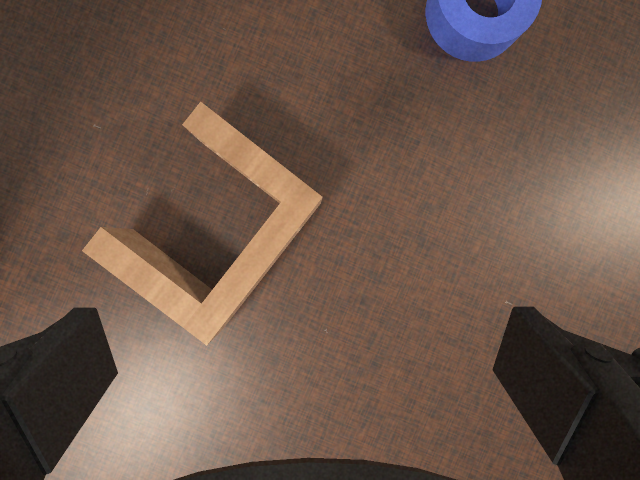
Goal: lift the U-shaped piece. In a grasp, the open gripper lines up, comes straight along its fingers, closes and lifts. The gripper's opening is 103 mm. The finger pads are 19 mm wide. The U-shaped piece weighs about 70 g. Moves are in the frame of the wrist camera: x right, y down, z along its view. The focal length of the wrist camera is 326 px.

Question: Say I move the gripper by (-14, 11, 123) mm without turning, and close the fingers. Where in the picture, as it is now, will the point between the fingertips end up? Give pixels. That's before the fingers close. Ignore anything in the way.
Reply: (292, 298)

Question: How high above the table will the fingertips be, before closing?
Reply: -3 mm

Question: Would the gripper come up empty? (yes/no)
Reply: yes
